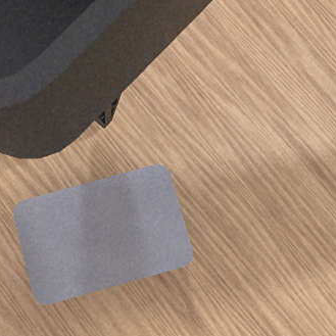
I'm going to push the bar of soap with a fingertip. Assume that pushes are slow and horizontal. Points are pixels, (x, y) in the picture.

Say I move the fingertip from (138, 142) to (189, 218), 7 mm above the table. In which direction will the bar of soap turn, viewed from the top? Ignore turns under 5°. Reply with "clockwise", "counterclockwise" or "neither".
clockwise
